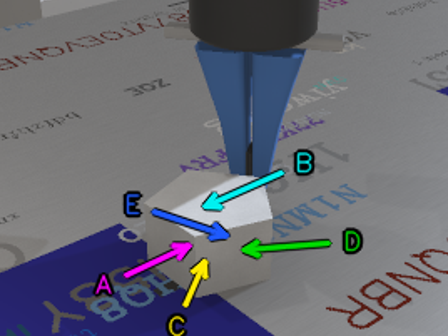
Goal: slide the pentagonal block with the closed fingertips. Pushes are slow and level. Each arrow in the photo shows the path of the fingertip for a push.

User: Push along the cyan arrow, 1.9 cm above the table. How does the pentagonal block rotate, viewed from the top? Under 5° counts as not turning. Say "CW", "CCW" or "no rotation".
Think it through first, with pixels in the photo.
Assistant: The push goes from [281, 172] to [205, 206].
In the photo, it goes mostly left.
The center of mass is at [213, 230].
The push's line passes above the center of mass.
Pushing left, above the center of mass, turns it counterclockwise.
Answer: CCW
